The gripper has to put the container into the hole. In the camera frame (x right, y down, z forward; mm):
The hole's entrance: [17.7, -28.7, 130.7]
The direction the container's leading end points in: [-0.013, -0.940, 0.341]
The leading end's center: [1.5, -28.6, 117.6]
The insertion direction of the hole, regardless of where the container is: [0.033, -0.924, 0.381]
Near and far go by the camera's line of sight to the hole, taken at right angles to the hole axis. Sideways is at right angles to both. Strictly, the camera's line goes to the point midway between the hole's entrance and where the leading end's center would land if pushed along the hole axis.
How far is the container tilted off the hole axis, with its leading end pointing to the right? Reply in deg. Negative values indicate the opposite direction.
-2.5

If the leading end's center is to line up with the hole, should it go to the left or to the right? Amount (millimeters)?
15.2 mm right

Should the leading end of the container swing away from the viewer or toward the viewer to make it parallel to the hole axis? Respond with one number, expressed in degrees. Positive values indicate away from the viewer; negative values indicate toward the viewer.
2.7

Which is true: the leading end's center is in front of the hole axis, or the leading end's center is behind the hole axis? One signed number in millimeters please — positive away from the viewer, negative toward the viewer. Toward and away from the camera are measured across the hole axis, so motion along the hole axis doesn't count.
-13.1
